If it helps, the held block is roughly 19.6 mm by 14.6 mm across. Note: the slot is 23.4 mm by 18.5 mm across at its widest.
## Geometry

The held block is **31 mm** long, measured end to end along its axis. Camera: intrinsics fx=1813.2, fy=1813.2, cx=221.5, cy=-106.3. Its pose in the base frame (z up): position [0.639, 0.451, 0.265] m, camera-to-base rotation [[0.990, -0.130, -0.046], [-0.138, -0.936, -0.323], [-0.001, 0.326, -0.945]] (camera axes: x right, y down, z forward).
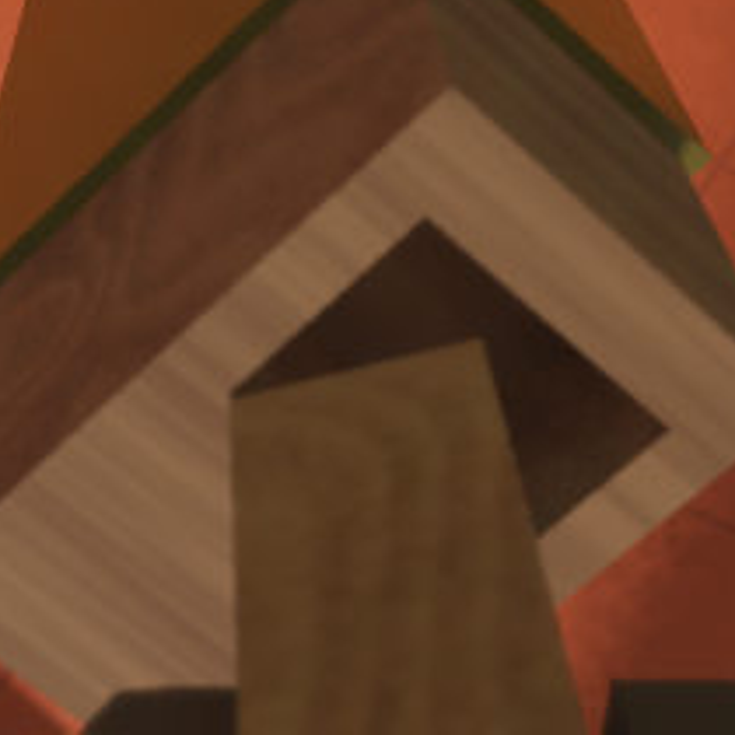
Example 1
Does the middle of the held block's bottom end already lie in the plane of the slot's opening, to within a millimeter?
No

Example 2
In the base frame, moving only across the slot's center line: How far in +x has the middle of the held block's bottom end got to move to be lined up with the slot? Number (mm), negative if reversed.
4.5

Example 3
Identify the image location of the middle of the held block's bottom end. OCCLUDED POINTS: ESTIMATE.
(395, 501)

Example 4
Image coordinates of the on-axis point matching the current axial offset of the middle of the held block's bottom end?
(479, 560)

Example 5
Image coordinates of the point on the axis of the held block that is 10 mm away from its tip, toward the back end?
(414, 624)

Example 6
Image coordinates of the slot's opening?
(450, 412)

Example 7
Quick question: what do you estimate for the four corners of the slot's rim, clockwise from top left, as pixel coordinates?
(226, 394), (425, 215), (671, 429), (472, 593)

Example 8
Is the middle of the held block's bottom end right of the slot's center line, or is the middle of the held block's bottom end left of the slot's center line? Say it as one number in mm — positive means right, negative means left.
-4.3

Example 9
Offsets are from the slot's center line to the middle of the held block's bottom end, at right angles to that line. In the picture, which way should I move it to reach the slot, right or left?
right

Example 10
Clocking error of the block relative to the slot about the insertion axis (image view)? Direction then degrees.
CW 31 deg

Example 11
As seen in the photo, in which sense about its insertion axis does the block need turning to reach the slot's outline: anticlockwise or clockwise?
anticlockwise

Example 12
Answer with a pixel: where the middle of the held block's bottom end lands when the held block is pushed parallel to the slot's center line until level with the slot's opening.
(375, 358)

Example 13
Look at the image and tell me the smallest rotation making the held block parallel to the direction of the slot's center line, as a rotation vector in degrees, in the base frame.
[-1, -1, 0]

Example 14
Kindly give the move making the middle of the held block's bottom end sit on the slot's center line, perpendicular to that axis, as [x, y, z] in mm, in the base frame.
[4.5, -4.8, 0.0]

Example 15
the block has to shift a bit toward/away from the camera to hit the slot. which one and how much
away, 5.0 mm

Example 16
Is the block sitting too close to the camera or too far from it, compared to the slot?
Too close

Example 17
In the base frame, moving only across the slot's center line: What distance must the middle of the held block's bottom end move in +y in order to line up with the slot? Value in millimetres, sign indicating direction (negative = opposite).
-4.8

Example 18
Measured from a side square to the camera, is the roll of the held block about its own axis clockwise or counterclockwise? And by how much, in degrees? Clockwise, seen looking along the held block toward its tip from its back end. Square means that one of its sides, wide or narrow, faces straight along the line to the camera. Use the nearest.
7° counterclockwise

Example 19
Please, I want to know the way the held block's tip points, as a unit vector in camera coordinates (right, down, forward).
[-0.01, -0.34, 0.94]

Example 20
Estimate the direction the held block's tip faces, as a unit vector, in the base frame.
[-0.01, 0.01, -1.00]
